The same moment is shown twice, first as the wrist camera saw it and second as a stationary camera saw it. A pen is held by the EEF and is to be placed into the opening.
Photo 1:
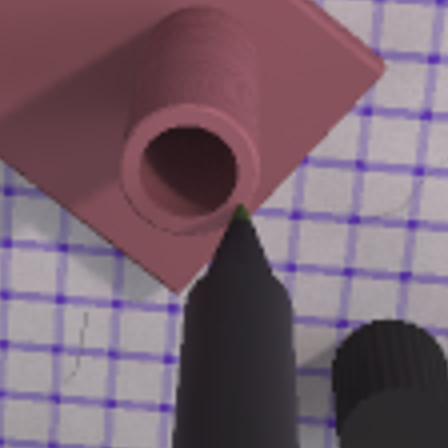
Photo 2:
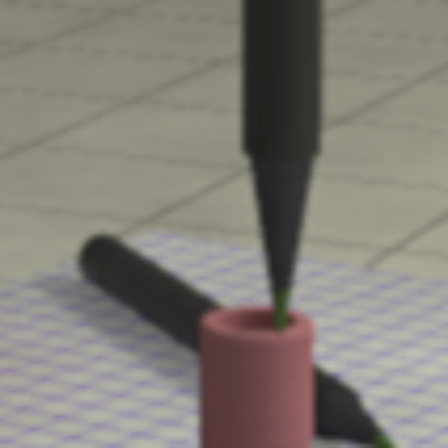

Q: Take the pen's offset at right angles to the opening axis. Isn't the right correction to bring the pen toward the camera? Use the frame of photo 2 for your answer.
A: No

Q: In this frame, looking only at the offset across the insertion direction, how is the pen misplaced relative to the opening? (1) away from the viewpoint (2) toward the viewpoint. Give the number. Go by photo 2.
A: 2

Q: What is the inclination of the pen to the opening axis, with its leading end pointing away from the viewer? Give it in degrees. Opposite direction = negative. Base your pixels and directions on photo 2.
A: 1
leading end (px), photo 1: (241, 208)
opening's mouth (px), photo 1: (188, 172)
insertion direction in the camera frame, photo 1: [0.05, -0.32, 0.95]
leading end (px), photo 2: (280, 332)
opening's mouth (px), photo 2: (257, 320)
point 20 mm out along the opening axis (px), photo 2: (259, 178)
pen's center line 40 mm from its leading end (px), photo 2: (282, 39)
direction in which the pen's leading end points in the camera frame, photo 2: [0.01, 0.91, 0.41]
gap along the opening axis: 0 mm
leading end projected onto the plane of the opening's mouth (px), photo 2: (280, 333)
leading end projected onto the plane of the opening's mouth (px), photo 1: (241, 207)

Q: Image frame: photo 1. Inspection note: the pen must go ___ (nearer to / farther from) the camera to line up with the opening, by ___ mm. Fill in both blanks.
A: Nearer to, 4 mm

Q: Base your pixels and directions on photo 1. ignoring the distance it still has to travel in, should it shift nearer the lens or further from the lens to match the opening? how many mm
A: nearer the lens, 4 mm
